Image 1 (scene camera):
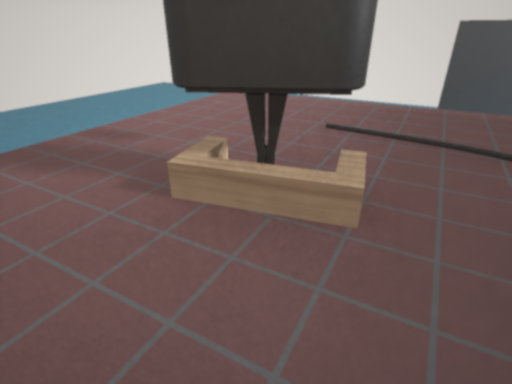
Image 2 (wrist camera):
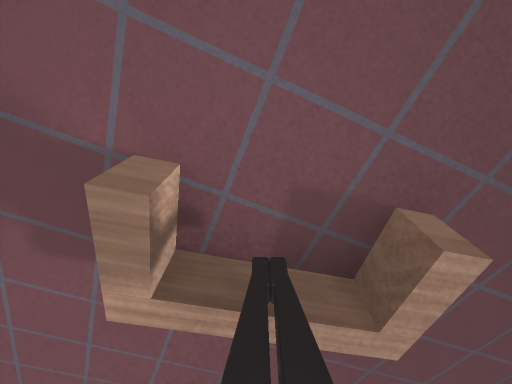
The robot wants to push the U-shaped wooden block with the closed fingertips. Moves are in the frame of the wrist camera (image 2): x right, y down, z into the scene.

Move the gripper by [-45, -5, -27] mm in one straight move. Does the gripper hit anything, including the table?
No

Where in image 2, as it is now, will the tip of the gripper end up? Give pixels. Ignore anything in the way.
[134, 277]

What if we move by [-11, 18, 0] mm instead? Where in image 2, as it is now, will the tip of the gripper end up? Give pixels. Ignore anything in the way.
[245, 307]

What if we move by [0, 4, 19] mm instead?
[266, 261]
